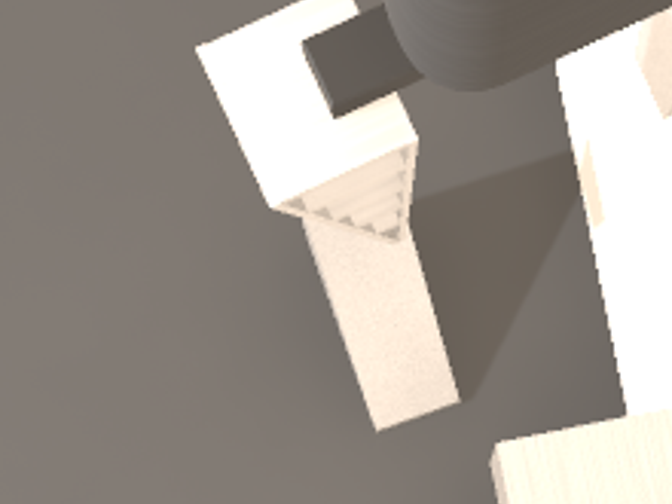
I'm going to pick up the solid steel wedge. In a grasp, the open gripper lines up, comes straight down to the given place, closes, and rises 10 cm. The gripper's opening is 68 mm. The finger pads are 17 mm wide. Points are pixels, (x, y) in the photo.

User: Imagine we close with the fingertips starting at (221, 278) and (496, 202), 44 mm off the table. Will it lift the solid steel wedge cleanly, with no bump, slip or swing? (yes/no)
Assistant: no
